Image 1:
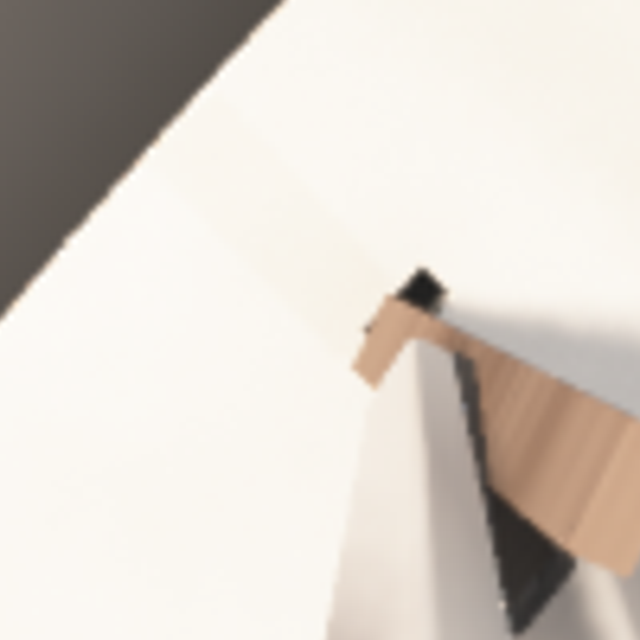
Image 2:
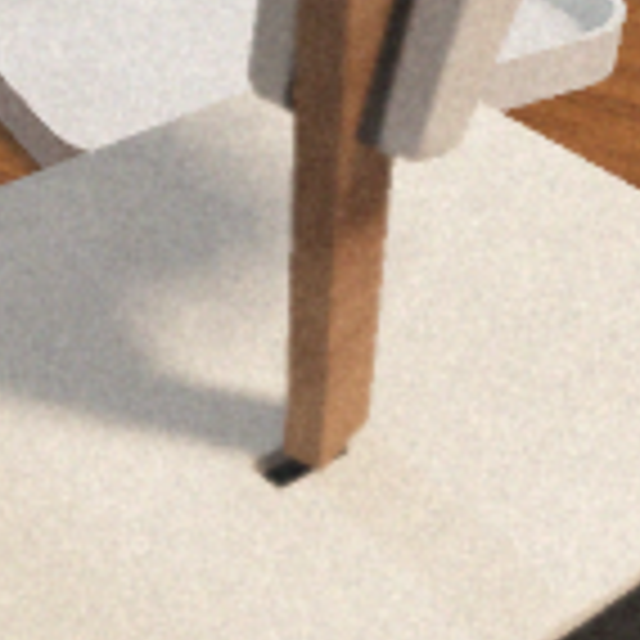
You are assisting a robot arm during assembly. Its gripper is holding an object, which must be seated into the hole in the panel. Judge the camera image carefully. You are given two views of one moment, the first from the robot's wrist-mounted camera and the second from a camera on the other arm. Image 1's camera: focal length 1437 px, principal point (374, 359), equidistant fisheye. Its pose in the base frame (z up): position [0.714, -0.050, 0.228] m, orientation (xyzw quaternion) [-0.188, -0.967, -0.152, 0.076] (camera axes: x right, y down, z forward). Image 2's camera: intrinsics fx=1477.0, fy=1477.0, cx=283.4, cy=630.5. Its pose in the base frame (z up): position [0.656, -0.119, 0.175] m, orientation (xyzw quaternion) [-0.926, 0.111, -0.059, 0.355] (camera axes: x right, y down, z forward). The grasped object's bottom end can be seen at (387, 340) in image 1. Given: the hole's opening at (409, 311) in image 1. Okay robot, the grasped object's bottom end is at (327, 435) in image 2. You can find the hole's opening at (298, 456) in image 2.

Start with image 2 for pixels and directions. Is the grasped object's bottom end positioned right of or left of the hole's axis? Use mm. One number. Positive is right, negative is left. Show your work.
Leading end at (327, 435), hole at (298, 456)
Gap along the axis ≈ 0.8 mm
Pushed straight in, it lands at (326, 440)
Its miss has a component of 27.2 px right
Scale that way ≈ 8.88 px/mm
Offset = 27.2 / 8.88 = 3.1 mm
Final answer: 3.1

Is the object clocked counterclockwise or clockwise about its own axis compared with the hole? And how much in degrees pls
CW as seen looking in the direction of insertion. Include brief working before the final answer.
Across its leading end, its midline runs from (308, 425) to (346, 444)
Matched to the hole, that would run from (312, 422) to (342, 448)
So it's rolled about 15° counterclockwise
Final answer: Counterclockwise, 15°

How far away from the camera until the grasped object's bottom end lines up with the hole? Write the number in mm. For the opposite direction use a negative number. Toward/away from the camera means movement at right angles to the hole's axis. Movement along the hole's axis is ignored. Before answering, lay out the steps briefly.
Image 2: leading end at (327, 435), hole at (298, 456)
Image 1: leading end at (387, 340), hole at (409, 311)
Let g be the gap along the axis, d the offset away from image 2's camera, and s the offset to the right in image 2
s ≈ 3.1 mm
In image 2 it looks 2.6 mm out along the axis: 0.75 g + 0.66 d - 0.01 s = 2.6
In image 1 it looks -4.3 mm across the axis (right is positive): -0.64 d - 0.77 s = -4.3
Solving: g = 0.9 mm, d = 3.0 mm
Final answer: -3.0

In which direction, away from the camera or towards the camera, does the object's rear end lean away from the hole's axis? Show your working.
If it were straight, the object would be seen about 50° from end-on
It's seen about 43° from end-on
Its rear end leans 50 - 43 = 7° towards the camera, so its leading end points away from the camera
Final answer: Towards

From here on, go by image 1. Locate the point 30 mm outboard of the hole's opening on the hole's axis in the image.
(477, 382)

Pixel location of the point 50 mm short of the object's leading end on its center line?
(510, 420)

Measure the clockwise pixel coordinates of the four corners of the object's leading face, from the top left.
(386, 293), (424, 311), (387, 387), (349, 369)

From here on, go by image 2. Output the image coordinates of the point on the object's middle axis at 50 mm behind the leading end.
(352, 31)

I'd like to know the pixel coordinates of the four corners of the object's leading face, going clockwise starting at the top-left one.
(332, 398), (370, 417), (321, 472), (283, 452)

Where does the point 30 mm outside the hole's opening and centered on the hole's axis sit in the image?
(310, 221)

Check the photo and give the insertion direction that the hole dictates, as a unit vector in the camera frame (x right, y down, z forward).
[-0.03, 0.67, 0.74]

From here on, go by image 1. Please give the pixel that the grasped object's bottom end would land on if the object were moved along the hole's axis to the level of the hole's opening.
(385, 338)
